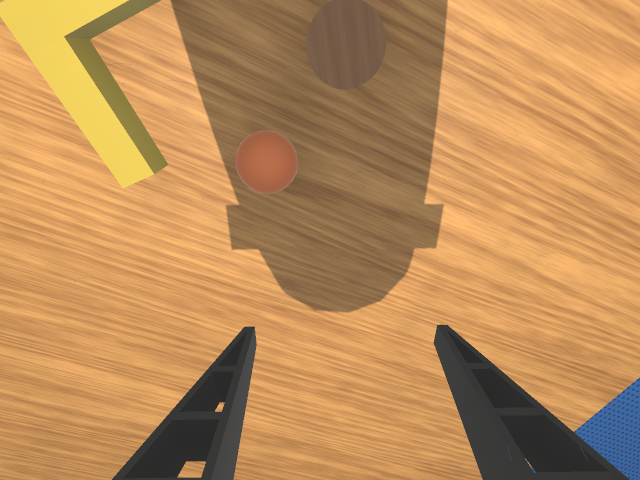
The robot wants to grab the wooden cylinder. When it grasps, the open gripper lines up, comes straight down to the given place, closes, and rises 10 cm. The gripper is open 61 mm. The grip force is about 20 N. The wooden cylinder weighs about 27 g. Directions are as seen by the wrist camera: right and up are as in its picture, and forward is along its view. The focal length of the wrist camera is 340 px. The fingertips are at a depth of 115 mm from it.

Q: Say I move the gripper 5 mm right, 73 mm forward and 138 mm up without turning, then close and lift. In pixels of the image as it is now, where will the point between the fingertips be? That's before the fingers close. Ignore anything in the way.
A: [344, 48]

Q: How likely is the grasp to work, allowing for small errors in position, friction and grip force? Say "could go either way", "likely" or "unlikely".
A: likely
